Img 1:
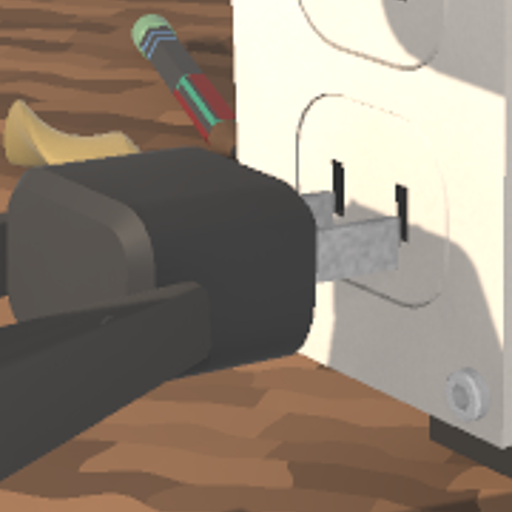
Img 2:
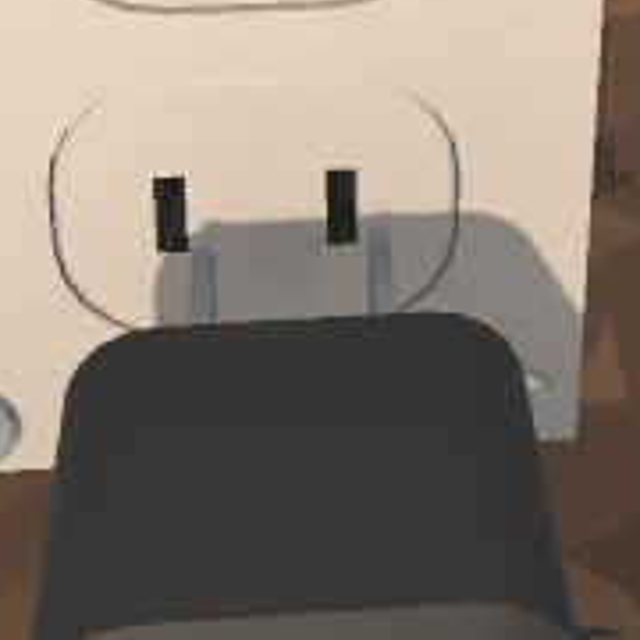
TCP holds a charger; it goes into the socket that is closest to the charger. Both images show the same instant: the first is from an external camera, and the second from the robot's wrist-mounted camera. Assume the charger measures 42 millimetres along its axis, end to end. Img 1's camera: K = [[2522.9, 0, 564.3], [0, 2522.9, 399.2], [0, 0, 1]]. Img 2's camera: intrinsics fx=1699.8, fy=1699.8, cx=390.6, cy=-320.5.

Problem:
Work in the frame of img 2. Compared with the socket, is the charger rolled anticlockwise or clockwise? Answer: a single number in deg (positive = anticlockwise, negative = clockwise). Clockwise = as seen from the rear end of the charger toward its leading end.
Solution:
0.0
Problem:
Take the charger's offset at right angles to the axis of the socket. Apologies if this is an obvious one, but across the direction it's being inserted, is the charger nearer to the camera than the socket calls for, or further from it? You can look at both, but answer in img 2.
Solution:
further
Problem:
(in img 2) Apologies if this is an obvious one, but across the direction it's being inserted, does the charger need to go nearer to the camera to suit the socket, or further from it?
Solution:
nearer
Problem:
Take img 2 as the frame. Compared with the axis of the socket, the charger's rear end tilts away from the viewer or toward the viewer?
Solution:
toward
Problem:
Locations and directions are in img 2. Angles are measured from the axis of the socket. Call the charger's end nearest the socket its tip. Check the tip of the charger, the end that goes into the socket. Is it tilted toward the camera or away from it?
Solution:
Away from it
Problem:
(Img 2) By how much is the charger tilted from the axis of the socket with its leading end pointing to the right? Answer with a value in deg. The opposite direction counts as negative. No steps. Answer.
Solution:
-0.2
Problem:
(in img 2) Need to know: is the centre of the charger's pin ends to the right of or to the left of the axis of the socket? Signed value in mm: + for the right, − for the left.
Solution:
2.5
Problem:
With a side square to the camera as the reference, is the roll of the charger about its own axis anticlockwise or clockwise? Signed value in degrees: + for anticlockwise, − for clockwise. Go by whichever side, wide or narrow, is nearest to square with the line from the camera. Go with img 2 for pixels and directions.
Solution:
-0.3
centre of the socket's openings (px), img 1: (369,200)
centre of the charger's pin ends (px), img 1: (364,228)
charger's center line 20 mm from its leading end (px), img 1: (229,251)
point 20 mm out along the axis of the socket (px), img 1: (236,234)
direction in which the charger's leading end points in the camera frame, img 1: [0.73, -0.18, 0.66]
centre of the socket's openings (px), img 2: (256,211)
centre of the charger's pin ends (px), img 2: (291,261)
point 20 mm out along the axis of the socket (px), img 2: (256,427)
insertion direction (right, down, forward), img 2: [-0.07, -0.40, 0.91]
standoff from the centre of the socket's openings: 2.8 mm
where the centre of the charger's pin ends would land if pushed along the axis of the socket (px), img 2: (290,234)
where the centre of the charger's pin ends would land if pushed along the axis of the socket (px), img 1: (382,223)
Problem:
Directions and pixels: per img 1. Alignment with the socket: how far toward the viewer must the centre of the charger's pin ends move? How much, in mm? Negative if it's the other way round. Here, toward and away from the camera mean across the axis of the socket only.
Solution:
-1.4
